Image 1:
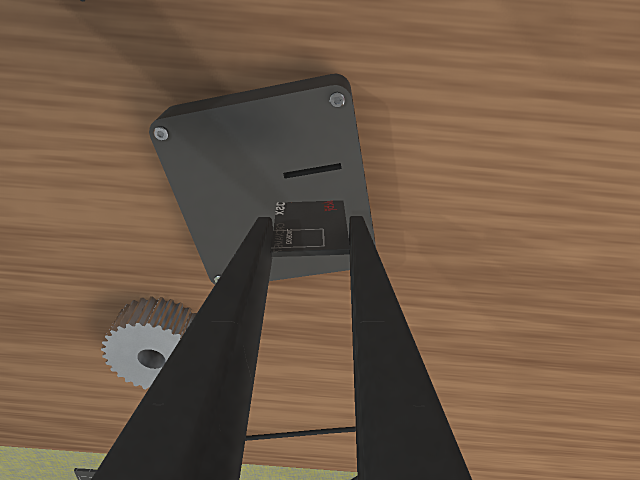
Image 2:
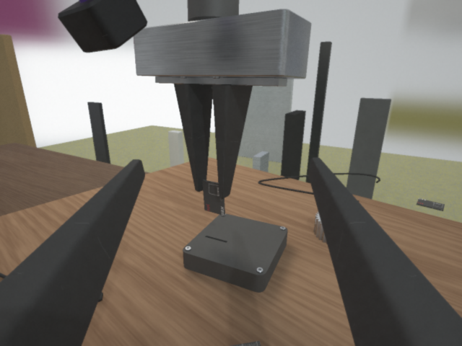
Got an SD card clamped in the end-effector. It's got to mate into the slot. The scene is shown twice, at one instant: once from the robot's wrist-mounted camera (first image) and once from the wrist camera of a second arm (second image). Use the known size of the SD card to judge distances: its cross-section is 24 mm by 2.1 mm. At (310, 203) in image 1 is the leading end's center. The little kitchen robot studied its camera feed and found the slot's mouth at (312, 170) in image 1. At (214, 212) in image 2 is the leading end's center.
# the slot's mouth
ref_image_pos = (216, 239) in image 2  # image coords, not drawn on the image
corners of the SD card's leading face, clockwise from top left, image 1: (276, 202), (343, 200), (343, 205), (277, 207)
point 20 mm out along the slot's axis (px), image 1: (309, 192)
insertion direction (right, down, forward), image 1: [0.04, -0.55, 0.84]
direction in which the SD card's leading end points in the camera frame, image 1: [-0.02, -0.54, 0.84]
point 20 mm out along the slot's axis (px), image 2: (215, 221)
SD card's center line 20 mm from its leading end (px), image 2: (213, 193)
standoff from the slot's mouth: 30 mm
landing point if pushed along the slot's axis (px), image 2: (215, 239)
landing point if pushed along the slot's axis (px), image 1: (314, 169)
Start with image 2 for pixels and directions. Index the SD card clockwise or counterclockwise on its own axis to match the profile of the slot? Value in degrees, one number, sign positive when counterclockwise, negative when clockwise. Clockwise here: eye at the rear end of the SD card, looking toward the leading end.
10
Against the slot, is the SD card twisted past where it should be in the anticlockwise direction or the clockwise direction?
clockwise
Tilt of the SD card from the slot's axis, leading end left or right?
right
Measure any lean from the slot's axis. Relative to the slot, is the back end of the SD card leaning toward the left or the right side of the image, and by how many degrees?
Toward the left side, 3 degrees
